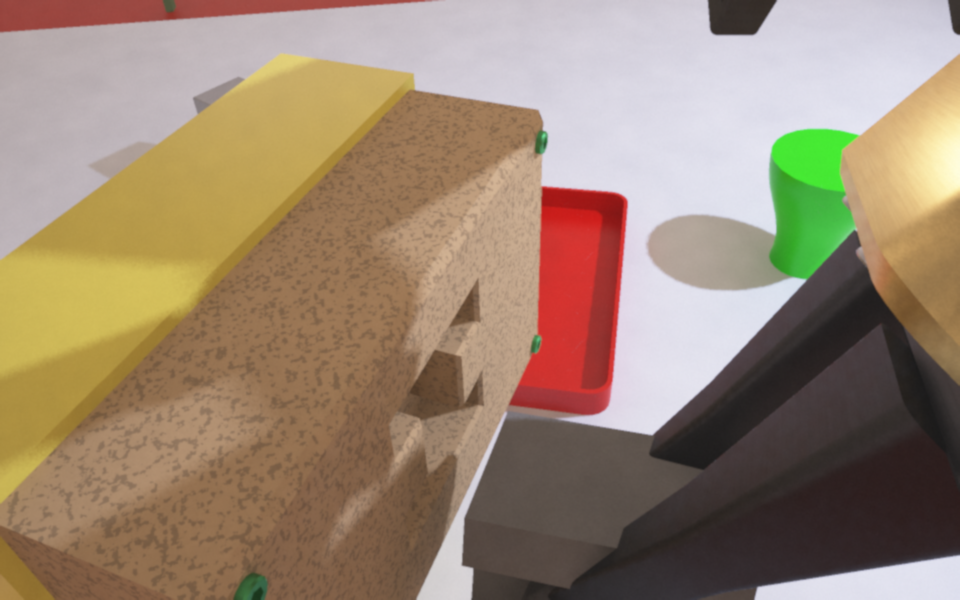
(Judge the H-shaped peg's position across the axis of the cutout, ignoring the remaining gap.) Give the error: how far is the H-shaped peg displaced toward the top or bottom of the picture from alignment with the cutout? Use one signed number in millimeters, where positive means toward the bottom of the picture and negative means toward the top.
+22 mm

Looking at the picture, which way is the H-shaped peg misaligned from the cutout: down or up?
Down

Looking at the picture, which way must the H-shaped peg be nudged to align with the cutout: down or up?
Up

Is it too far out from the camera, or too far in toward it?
Too far out from the camera, 12 mm.

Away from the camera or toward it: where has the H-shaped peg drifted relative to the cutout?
Away from it

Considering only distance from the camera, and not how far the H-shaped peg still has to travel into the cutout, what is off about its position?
It is too far from the camera

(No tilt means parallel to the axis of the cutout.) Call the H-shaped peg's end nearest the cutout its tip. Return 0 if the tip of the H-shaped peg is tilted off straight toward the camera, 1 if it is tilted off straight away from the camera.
0

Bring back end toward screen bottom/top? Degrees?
Toward screen bottom, 7°
